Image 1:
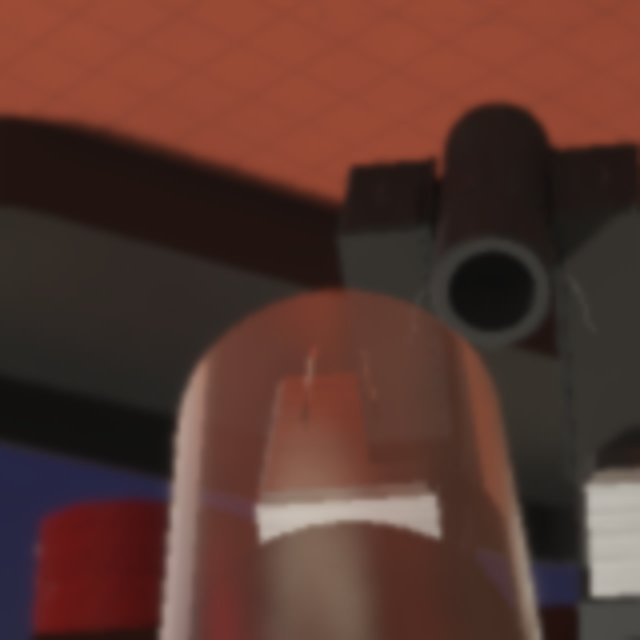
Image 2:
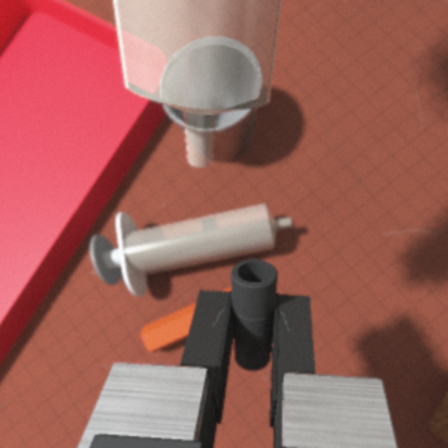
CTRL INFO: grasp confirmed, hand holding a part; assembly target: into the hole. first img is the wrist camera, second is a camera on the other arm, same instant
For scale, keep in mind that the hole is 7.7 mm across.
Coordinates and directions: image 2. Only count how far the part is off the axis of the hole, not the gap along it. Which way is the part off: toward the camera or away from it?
Away from the camera, 6.8 mm.
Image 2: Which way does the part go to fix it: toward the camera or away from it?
Toward the camera, 6.8 mm.
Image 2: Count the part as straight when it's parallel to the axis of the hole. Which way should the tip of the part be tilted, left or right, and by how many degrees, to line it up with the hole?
Right, 6 degrees
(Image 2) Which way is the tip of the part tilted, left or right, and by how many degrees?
Left, 6 degrees
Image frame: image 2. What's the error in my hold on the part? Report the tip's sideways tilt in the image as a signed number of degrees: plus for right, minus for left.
-6°
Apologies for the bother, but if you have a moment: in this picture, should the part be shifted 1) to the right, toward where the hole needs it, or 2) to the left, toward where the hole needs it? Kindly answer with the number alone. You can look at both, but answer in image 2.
1
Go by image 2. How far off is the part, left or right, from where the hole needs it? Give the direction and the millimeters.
10.3 mm left
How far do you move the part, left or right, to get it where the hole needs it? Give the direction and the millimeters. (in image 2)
10.3 mm right
